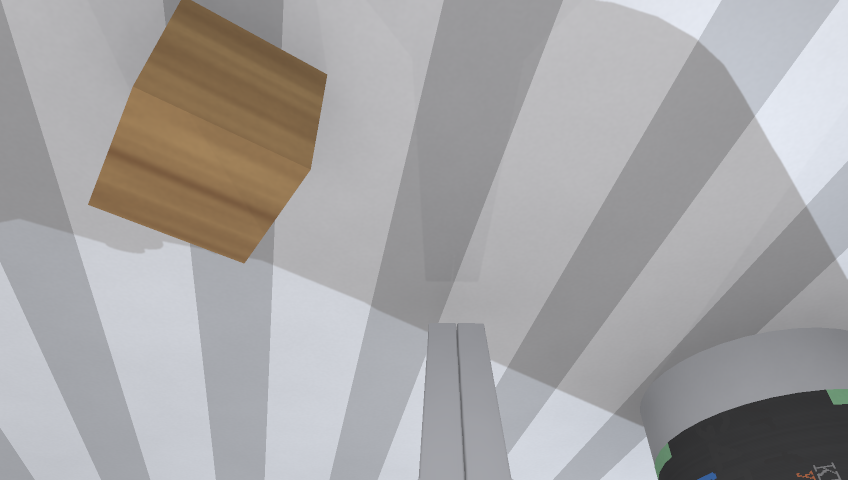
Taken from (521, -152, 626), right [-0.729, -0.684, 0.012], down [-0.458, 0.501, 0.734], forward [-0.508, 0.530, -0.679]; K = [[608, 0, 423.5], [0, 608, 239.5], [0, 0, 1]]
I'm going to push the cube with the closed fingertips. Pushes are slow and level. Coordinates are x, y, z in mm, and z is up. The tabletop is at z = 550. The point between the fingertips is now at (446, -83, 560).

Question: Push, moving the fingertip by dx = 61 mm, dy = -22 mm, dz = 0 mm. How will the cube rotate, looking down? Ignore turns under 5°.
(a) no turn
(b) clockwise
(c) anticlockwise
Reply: c
